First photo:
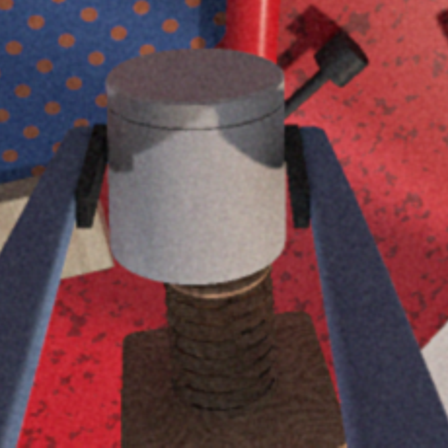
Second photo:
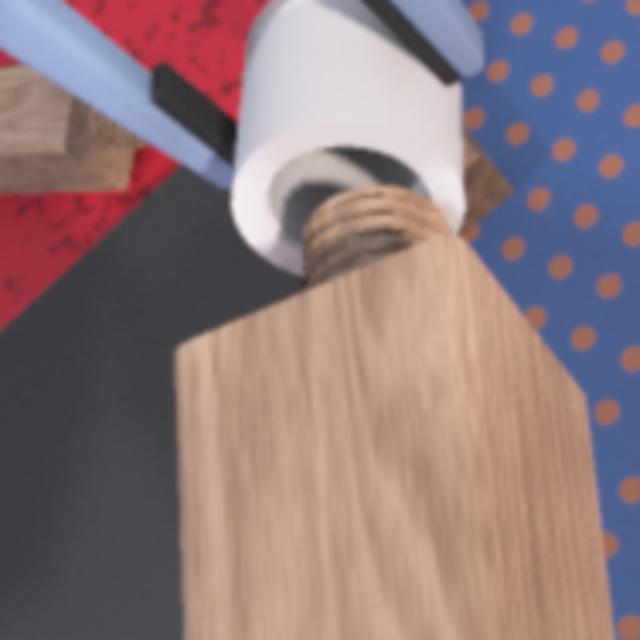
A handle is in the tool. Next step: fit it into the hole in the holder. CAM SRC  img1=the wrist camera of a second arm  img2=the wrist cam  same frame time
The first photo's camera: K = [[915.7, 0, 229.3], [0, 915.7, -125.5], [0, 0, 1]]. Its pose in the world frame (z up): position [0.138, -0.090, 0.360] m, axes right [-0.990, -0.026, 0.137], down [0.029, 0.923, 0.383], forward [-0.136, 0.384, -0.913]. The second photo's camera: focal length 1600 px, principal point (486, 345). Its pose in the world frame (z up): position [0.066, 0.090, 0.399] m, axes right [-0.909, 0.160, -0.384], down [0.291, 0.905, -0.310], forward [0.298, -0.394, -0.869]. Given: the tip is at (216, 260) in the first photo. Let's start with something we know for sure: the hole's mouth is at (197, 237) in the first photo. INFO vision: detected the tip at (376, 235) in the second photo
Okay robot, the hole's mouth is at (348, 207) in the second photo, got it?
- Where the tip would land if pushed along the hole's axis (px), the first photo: (216, 232)
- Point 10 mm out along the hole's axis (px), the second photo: (346, 277)

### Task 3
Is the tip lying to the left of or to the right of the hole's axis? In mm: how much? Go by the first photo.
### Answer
Right, 3 mm

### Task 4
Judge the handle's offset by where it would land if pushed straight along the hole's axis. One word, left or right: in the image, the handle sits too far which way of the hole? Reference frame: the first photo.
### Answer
right

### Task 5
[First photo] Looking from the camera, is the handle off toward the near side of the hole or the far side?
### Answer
Far side

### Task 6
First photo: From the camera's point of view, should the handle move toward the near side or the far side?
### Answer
Toward the near side.
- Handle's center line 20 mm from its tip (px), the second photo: (388, 385)
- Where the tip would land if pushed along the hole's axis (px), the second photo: (377, 206)

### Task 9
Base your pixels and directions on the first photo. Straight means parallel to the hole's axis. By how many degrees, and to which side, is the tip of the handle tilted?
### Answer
3° to the left

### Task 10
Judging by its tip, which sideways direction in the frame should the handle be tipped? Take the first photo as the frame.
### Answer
Right
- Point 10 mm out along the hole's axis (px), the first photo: (198, 305)
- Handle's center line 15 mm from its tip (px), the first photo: (223, 356)
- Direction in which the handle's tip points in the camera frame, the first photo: [-0.07, -0.99, -0.13]

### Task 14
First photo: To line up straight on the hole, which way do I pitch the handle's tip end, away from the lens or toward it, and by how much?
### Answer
Away from the lens, 2°

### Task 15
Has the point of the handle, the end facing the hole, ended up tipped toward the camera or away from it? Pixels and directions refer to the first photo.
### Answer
Toward the camera

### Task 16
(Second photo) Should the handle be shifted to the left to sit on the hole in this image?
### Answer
Yes

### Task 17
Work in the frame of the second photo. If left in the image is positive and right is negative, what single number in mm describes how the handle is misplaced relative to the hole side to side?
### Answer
-3 mm
